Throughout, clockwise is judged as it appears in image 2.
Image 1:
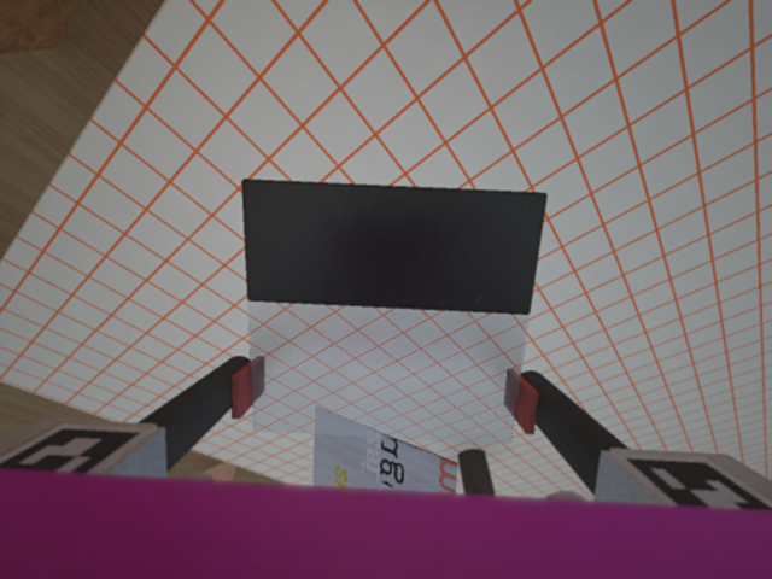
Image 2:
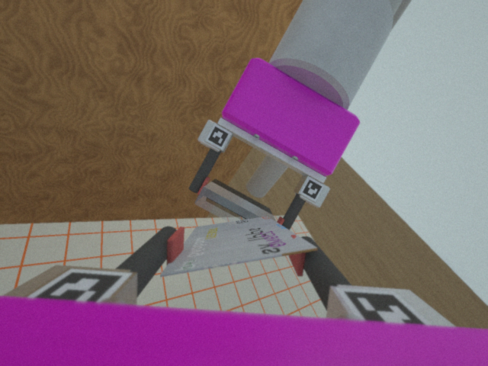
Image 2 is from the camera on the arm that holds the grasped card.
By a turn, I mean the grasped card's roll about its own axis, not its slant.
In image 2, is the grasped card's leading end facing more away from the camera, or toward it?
Away
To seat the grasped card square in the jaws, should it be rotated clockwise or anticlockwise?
Clockwise
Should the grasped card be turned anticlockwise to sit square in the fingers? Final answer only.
No
